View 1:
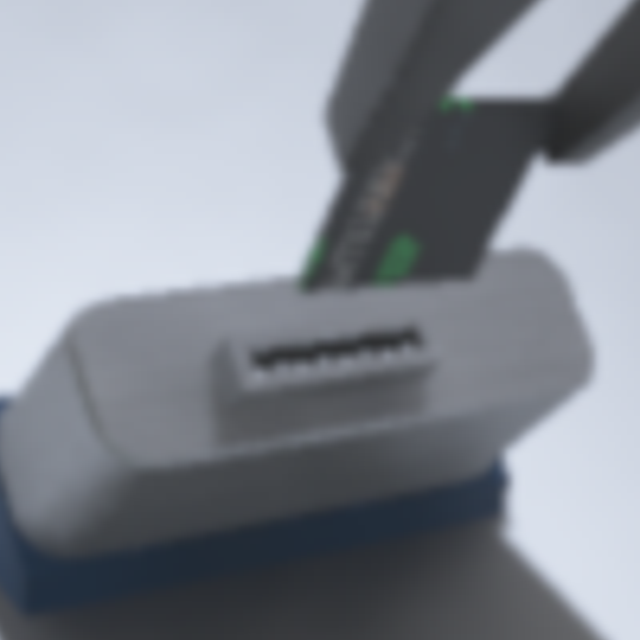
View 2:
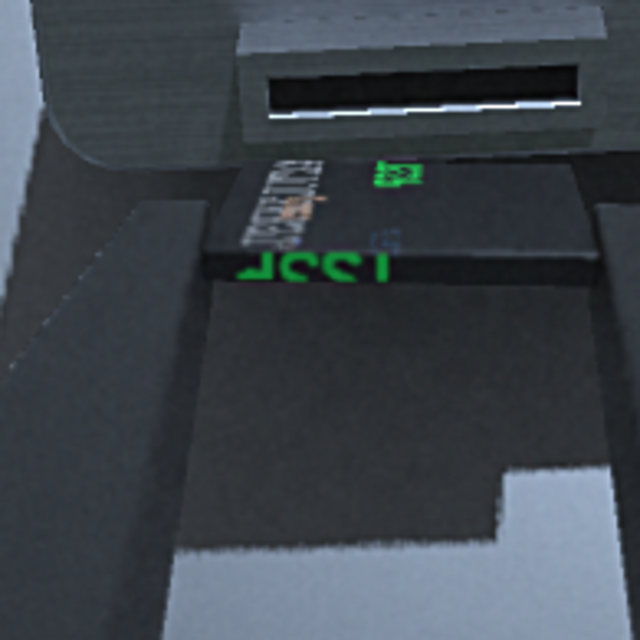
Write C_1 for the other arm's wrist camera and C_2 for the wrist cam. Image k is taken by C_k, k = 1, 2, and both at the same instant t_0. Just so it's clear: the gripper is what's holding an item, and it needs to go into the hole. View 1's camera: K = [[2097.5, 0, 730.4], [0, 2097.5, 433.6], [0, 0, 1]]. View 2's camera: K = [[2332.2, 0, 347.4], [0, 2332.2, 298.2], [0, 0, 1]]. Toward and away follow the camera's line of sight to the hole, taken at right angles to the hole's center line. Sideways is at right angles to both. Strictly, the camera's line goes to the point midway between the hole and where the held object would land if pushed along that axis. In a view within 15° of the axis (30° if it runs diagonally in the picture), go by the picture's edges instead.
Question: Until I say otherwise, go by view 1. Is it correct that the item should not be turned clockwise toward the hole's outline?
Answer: Yes

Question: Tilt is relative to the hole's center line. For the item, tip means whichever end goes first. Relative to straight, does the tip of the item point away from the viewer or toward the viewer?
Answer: toward

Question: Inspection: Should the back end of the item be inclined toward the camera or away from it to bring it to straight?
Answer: The back end should be inclined 8.3° toward the camera.

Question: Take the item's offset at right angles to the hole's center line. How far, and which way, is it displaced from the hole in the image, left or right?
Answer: 1.5 mm left

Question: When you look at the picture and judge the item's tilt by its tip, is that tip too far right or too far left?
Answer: The tip is too far right.
